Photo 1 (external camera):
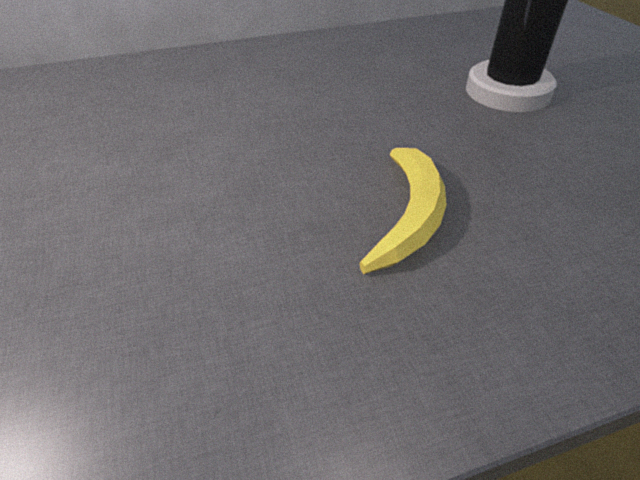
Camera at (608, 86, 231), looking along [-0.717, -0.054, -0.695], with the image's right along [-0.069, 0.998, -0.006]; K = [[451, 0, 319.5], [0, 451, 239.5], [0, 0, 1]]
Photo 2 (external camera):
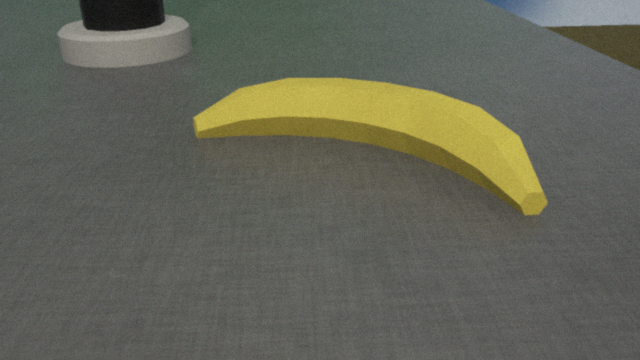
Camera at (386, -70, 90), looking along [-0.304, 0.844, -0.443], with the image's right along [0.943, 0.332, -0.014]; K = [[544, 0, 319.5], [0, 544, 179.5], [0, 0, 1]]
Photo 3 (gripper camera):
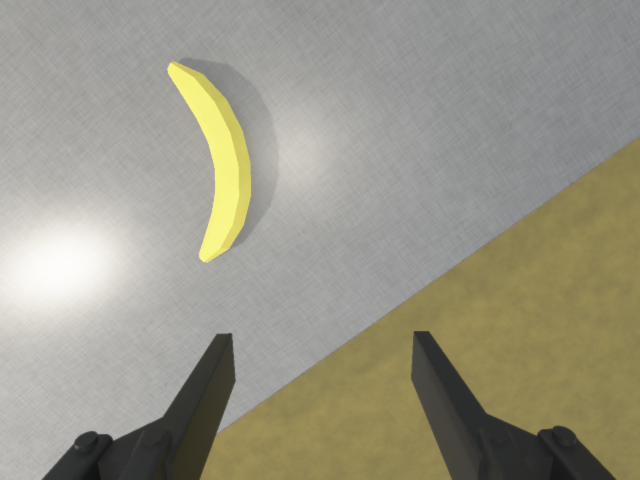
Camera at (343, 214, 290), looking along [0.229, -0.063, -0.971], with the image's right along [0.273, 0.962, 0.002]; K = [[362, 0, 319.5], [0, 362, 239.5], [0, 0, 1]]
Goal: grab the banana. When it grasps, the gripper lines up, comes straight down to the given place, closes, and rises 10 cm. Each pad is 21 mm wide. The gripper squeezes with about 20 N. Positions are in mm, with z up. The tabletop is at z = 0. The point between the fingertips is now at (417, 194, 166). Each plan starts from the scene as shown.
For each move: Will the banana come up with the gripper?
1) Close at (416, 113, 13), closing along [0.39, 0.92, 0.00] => No
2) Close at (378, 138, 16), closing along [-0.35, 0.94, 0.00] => No
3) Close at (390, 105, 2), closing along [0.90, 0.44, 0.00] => Yes
